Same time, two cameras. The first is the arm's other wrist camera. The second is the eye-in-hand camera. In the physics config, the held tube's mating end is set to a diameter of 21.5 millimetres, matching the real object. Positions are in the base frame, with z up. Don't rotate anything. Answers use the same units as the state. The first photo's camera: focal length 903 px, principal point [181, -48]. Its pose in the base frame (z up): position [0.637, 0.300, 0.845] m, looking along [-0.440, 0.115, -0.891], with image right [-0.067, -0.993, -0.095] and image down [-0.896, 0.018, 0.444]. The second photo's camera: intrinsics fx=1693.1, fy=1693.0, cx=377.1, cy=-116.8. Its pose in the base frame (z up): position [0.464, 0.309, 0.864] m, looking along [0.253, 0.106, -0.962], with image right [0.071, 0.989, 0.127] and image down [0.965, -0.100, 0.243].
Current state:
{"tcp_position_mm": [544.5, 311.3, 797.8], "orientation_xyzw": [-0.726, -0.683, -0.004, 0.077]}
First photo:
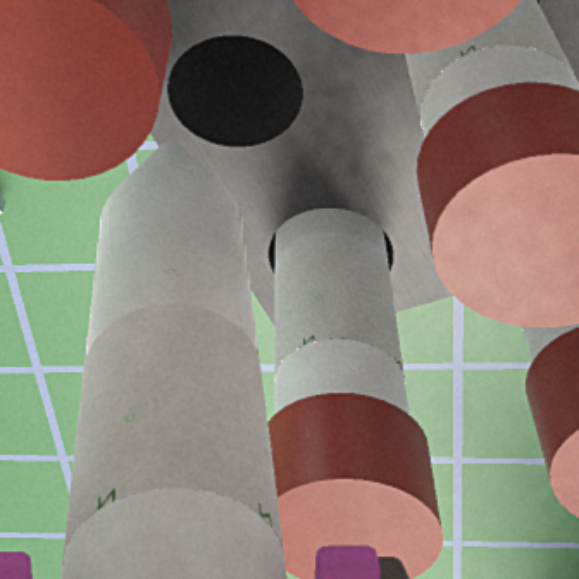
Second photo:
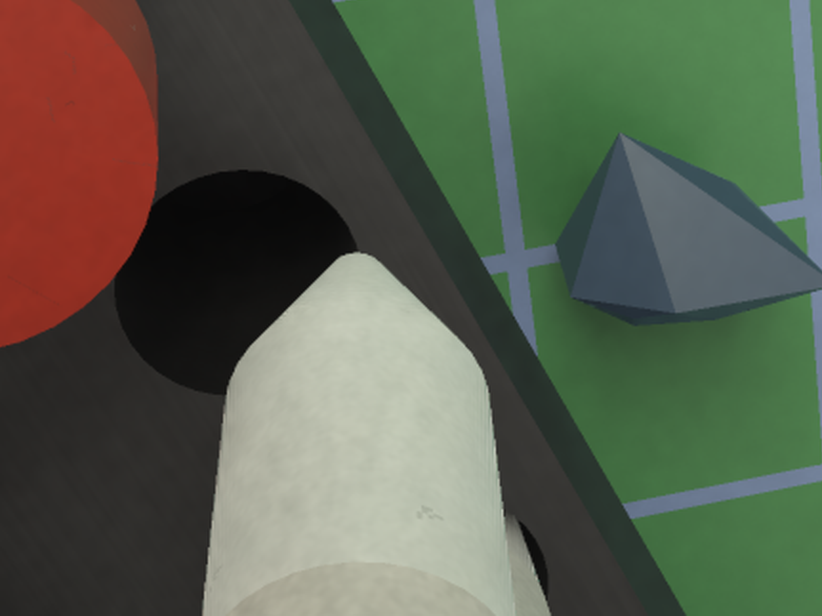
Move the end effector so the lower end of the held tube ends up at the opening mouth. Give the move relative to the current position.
[5.0, -10.7, -11.2]

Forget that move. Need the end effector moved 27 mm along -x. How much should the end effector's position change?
[-27.0, 0.0, 0.0]

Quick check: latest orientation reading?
[-0.726, -0.683, -0.004, 0.077]
